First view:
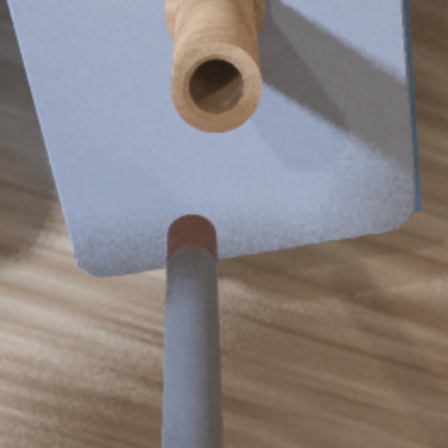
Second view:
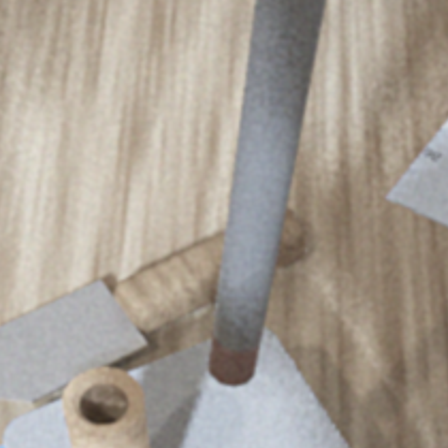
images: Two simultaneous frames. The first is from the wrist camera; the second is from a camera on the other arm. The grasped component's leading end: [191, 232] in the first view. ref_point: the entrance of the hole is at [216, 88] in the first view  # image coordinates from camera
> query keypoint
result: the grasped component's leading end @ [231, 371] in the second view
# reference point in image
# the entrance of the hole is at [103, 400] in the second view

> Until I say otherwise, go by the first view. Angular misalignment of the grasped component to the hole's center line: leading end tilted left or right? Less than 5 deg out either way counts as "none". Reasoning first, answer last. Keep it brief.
Leading end at [191, 232]
50 mm back along its center line: [192, 440]
If it were straight, that would be at [187, 410]
The difference has a component of 4.9 px right
At about 7.91 px/mm, that's 4.9 / 7.91 = 0.6 mm
Its rear end leans asin(0.6 / 50) = 1° that way, so its leading end points left
Final answer: none
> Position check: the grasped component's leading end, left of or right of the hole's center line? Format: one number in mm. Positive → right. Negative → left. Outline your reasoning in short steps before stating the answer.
Leading end at [191, 232], hole at [216, 88]
Gap along the axis ≈ 4.9 mm
Pushed straight in, it lands at [192, 219]
Its miss has a component of 23.6 px left
Scale that way ≈ 6.39 px/mm
Offset = 23.6 / 6.39 = 3.7 mm
Final answer: -3.7
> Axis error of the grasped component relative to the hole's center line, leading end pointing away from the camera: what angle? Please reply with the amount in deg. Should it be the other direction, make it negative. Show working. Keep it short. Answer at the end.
If it were straight, the grasped component would be seen about 26° from end-on
It's seen about 31° from end-on
Its rear end leans 31 - 26 = 5° away from the camera, so its leading end points toward the camera
Final answer: -5
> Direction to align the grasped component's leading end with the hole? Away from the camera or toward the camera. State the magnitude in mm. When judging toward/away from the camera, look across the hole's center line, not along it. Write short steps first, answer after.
The first view: leading end at [191, 232], hole at [216, 88]
The second view: leading end at [231, 371], hole at [103, 400]
Let g be the gap along the axis, d the offset away from the first view's camera, and s the offset to the right in the first view
s ≈ -3.7 mm
In the first view it looks 21.5 mm out along the axis: 0.33 g + 0.94 d + 0.03 s = 21.5
In the second view it looks 1.5 mm out along the axis: 0.57 g + 0.08 d + 0.82 s = 1.5
Solving: g = 5.0 mm, d = 21.2 mm
Final answer: toward, 21.2 mm
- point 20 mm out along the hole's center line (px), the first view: [217, 139]
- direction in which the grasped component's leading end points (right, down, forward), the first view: [0.03, -0.69, 0.73]
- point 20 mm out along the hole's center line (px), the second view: [90, 325]
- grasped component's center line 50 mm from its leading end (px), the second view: [271, 120]
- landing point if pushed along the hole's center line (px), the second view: [231, 388]
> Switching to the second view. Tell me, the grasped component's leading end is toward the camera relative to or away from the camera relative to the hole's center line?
away
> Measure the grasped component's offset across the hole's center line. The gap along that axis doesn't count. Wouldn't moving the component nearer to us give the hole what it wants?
Yes
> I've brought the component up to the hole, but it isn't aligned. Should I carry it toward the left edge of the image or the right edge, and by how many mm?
The left edge, 21.5 mm
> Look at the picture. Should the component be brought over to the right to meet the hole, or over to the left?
left
